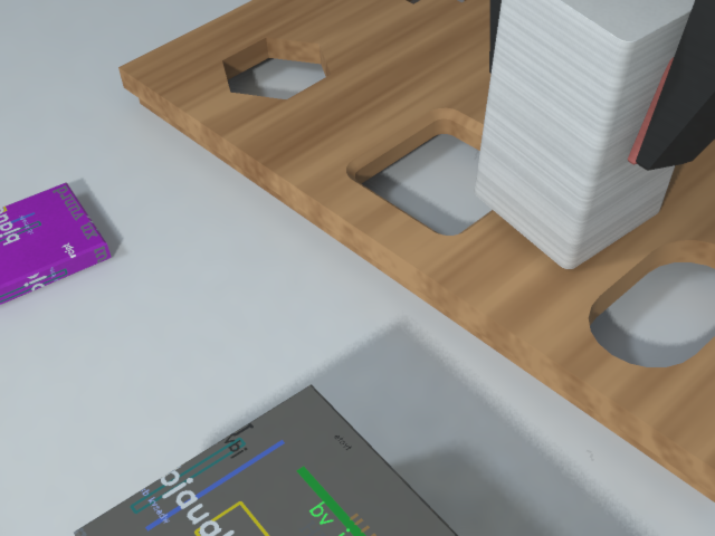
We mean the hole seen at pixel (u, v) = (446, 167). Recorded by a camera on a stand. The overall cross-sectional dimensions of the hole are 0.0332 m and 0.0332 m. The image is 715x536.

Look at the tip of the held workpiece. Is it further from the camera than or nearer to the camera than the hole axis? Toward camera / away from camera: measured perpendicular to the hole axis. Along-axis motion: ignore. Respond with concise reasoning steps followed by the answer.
Lower end at (566, 200), hole at (446, 167)
Gap along the axis ≈ 2.7 mm
Pushed straight in, it lands at (565, 209)
Its miss has a component of 36.2 px nearer to the camera
Scale that way ≈ 2.77 px/mm
Offset = 36.2 / 2.77 = 13.1 mm
Answer: nearer
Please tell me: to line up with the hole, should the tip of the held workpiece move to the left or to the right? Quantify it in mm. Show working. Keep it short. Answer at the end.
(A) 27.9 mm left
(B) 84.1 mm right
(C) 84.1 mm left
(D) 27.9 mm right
Lower end at (566, 200), hole at (446, 167)
Gap along the axis ≈ 2.7 mm
Pushed straight in, it lands at (565, 209)
Its miss has a component of 121.1 px to the right
Scale that way ≈ 4.34 px/mm
Offset = 121.1 / 4.34 = 27.9 mm
Answer: A
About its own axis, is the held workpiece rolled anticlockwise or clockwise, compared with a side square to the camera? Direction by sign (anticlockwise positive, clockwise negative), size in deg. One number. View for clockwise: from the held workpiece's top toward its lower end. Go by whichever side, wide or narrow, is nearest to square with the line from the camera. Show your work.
Across its lower end, its midline runs from (518, 163) to (617, 240)
Square to the camera, that would run from (499, 185) to (634, 215)
So it's rolled about 35° clockwise
Answer: -35
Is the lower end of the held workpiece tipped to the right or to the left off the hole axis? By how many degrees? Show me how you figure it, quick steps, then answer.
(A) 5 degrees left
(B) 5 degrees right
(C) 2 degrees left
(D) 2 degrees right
Lower end at (566, 200)
50 mm back along its center line: (611, 13)
If it were straight, that would be at (589, 1)
The difference has a component of 21.6 px to the right
At about 5.4 px/mm, that's 21.6 / 5.4 = 4.0 mm
Its top leans asin(4.0 / 50) = 5° that way, so its lower end points to the left
Answer: A
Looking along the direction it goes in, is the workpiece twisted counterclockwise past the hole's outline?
No.
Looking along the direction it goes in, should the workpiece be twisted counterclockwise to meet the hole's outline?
Yes.
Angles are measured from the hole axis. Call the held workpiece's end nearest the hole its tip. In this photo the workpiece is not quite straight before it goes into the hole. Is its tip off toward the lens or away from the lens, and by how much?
Away from the lens, 4°
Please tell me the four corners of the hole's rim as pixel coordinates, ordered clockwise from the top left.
(348, 169), (443, 109), (545, 164), (449, 233)
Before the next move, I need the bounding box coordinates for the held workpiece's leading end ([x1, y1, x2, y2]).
[470, 136, 663, 272]
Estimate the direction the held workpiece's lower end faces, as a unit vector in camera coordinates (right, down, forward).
[-0.02, 0.65, 0.76]
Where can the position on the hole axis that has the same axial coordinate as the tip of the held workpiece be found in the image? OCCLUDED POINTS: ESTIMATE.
(446, 158)
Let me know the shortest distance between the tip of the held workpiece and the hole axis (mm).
30.8 mm
